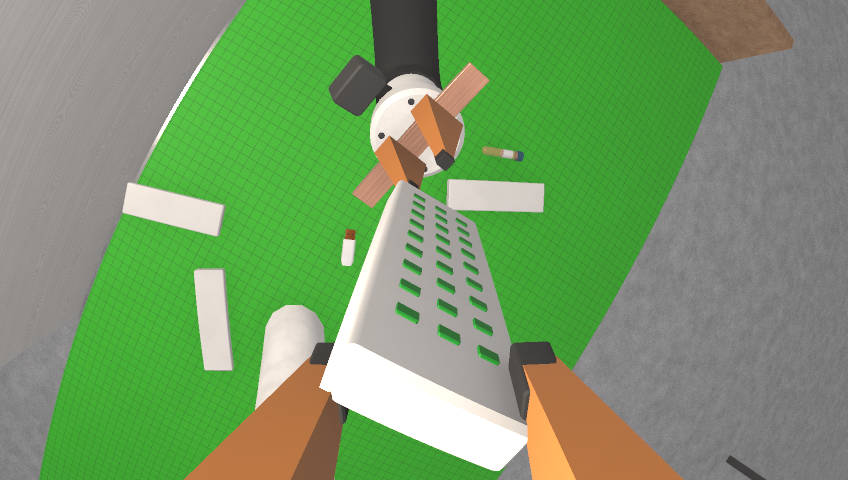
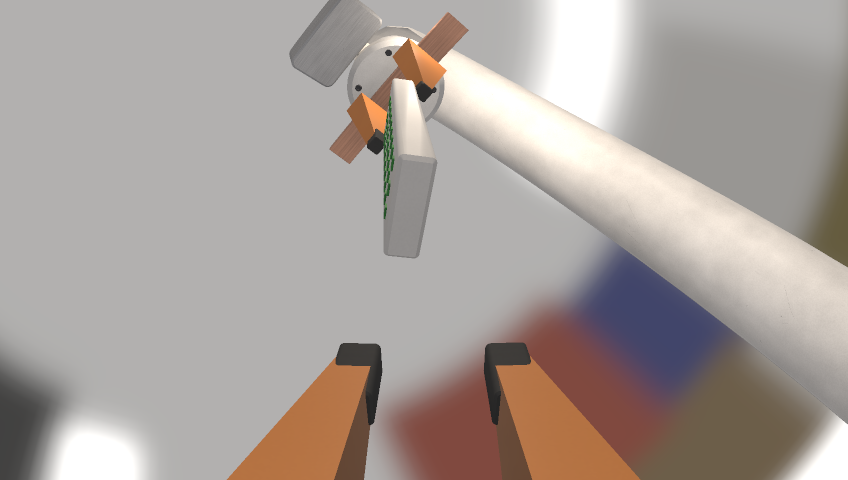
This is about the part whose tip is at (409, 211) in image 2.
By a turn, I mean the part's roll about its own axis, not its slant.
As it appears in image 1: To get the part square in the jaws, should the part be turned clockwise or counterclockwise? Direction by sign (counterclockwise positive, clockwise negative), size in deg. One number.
32
